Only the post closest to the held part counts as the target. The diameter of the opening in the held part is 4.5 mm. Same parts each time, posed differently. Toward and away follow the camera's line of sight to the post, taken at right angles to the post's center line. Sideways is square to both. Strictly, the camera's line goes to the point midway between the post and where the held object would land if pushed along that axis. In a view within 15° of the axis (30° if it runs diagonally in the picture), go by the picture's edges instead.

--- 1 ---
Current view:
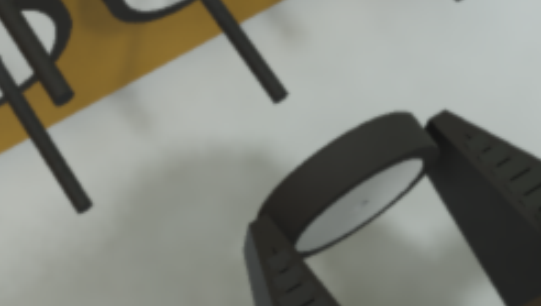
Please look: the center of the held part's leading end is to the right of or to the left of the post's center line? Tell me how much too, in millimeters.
0.0 mm
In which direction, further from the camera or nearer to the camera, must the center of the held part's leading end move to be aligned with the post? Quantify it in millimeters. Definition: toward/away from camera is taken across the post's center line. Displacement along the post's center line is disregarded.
0.0 mm
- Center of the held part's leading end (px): (333, 170)
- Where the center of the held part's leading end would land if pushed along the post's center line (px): (281, 98)
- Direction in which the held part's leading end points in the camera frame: [-0.53, -0.81, 0.27]
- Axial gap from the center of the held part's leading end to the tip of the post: 19.0 mm

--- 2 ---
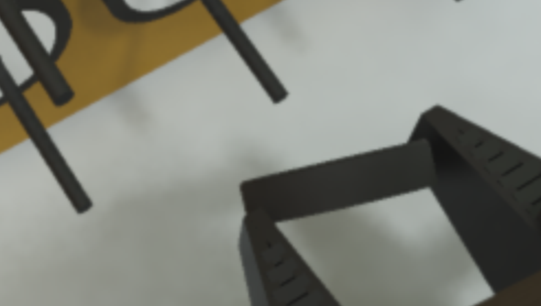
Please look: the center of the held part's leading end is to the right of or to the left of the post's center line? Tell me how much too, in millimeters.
Right, 1.0 mm
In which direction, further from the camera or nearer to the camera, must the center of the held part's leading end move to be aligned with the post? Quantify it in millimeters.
Further, 2.6 mm
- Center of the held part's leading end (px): (331, 160)
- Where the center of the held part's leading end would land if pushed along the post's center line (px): (282, 91)
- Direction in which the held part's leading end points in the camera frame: [-0.22, -0.97, -0.05]
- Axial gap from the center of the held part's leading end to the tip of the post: 17.9 mm

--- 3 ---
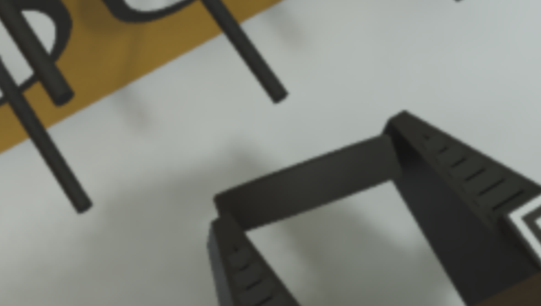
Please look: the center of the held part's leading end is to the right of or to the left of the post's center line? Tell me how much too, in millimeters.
Left, 4.9 mm
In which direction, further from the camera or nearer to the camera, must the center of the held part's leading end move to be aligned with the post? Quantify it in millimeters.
Nearer, 2.8 mm
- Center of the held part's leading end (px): (298, 164)
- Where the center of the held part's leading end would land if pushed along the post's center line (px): (264, 116)
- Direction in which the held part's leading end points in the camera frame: [-0.34, -0.94, -0.03]
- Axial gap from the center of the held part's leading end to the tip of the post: 13.0 mm

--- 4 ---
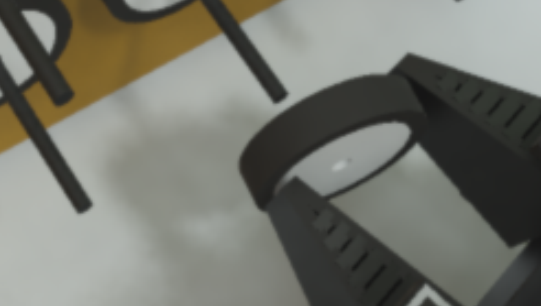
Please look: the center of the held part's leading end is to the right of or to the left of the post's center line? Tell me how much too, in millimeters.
Right, 3.3 mm
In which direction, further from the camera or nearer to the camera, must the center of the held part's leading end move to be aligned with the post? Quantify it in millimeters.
Nearer, 1.3 mm
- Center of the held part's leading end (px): (322, 126)
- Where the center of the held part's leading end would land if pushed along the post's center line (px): (295, 90)
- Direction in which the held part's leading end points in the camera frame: [-0.39, -0.87, 0.29]
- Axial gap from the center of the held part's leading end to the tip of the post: 9.8 mm

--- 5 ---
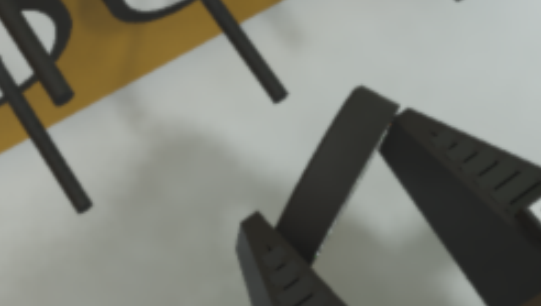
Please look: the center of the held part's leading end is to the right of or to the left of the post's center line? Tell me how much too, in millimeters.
Left, 3.5 mm
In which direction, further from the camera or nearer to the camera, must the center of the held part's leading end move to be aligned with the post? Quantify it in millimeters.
Further, 4.8 mm
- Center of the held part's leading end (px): (311, 170)
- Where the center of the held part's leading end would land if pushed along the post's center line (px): (262, 101)
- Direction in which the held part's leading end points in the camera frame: [-0.86, -0.49, 0.13]
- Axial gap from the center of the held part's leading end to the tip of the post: 17.6 mm

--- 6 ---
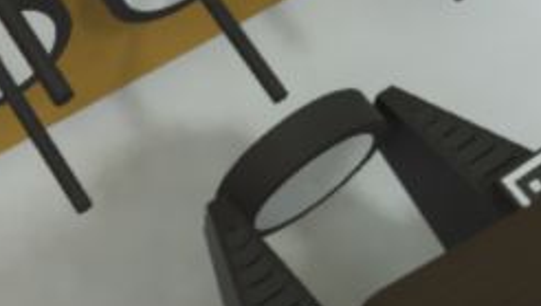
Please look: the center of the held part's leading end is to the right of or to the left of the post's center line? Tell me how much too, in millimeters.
Left, 5.1 mm
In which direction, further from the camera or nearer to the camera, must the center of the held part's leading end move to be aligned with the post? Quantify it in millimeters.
Nearer, 3.4 mm
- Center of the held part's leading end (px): (287, 149)
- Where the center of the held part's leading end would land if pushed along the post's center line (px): (264, 117)
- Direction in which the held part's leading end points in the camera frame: [-0.57, -0.78, 0.26]
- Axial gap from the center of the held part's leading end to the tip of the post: 8.7 mm

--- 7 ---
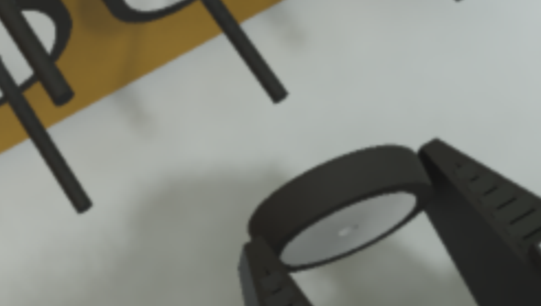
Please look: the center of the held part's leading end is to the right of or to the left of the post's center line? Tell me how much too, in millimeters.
Left, 3.0 mm
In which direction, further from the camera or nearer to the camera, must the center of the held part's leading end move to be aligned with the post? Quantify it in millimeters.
Nearer, 8.3 mm
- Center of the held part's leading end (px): (330, 192)
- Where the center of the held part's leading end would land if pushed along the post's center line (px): (276, 117)
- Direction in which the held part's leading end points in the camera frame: [-0.36, -0.88, 0.31]
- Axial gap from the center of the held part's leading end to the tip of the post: 20.3 mm

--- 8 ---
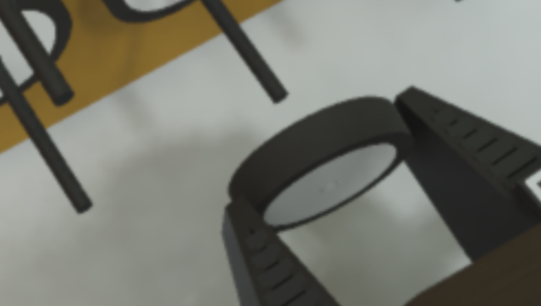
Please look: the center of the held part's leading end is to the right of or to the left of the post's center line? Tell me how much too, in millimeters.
Left, 1.4 mm
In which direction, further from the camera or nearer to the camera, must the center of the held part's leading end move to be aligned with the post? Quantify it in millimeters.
Nearer, 3.0 mm
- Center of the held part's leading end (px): (309, 148)
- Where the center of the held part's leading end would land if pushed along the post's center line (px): (278, 106)
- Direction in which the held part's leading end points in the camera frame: [-0.43, -0.86, 0.28]
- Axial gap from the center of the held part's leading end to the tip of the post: 11.5 mm
